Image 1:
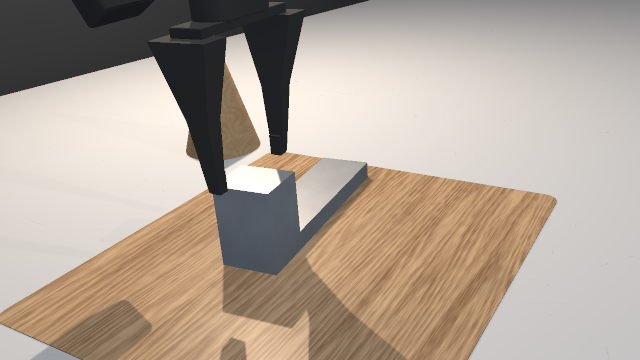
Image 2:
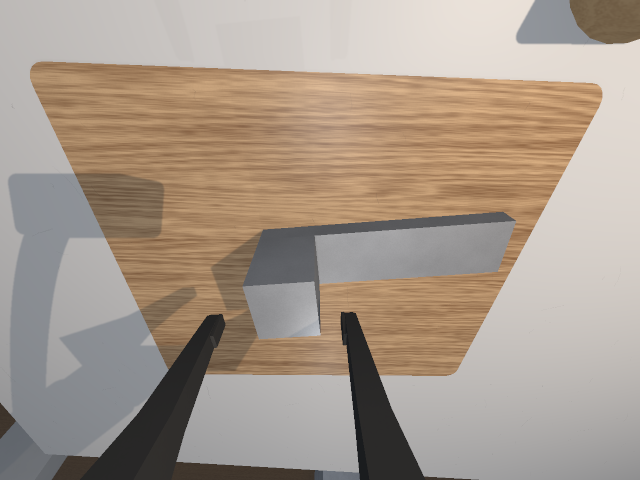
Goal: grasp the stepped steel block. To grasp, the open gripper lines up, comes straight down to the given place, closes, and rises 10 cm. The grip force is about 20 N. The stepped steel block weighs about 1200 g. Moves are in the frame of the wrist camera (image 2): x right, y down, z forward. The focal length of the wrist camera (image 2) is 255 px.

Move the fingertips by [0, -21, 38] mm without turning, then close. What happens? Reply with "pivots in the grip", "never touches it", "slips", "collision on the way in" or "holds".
holds

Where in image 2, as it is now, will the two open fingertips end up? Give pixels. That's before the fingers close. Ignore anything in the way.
[245, 270] and [335, 268]

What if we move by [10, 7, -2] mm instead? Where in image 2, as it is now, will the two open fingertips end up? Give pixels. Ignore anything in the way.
[243, 333] and [361, 331]

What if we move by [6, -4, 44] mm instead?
[256, 293] and [343, 292]

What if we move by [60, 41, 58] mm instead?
[333, 349] and [413, 348]

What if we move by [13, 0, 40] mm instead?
[265, 300] and [354, 299]
